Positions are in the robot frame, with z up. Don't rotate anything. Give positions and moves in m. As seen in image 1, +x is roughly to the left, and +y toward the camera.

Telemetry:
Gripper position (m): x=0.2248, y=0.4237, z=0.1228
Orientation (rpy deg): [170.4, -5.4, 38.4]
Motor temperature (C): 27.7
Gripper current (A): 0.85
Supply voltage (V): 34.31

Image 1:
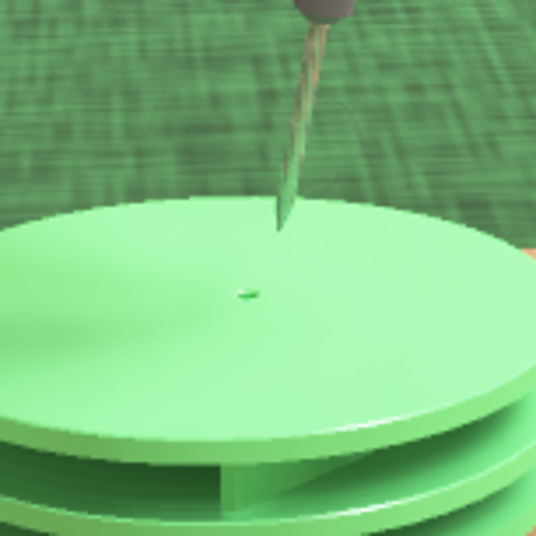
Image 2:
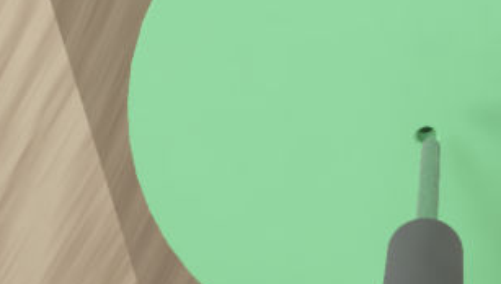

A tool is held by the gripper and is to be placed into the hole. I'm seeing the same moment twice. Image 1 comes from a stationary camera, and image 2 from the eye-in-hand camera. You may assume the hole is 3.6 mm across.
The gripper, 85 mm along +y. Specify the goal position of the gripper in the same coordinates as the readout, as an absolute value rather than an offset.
x=0.2248, y=0.5087, z=0.1228
